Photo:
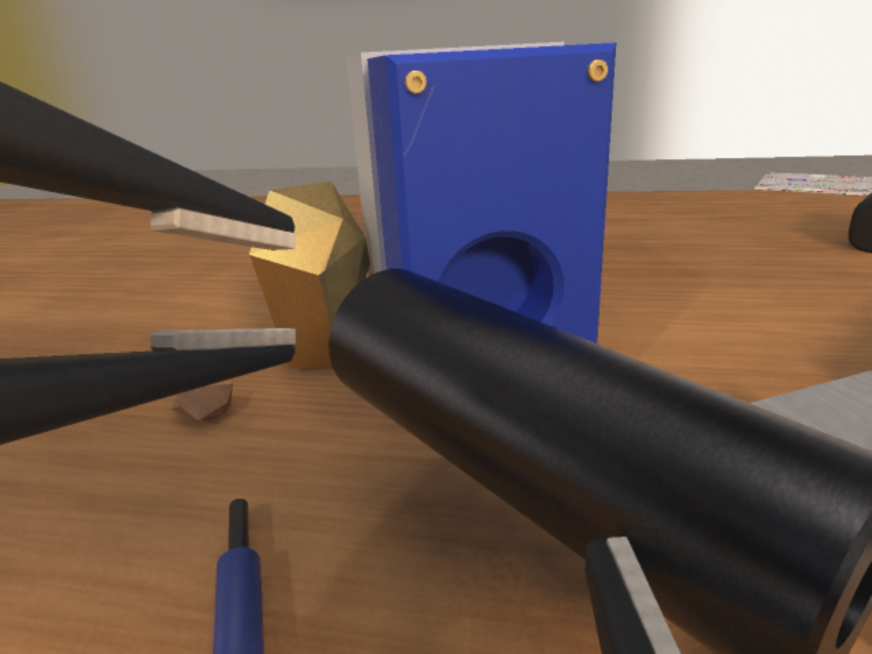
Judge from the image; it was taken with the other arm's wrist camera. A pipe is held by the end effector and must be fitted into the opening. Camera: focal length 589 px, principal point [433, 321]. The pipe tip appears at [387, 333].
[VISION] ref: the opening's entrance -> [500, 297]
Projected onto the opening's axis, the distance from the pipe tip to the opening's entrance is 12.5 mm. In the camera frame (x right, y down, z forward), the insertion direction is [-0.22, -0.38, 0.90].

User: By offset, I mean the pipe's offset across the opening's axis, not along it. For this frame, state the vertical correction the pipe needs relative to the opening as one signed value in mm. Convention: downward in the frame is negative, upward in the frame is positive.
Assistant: +1.3 mm
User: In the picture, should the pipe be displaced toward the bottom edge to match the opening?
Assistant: No
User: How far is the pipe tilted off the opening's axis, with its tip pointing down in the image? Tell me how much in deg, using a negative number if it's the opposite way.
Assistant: 0.5
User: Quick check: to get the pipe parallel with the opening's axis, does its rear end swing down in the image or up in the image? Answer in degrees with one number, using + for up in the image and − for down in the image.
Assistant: -0.5
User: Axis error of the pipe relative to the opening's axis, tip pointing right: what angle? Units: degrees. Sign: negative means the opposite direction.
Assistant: -25.7
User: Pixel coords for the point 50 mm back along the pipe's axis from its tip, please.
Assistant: [566, 431]
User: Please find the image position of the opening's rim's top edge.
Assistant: [503, 239]
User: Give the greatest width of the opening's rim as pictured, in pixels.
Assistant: 120 px
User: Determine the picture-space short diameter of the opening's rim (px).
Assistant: 105 px
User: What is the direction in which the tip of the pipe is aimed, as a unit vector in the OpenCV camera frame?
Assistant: [-0.62, -0.29, 0.72]
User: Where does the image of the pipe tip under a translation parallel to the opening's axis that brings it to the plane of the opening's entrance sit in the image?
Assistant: [379, 312]
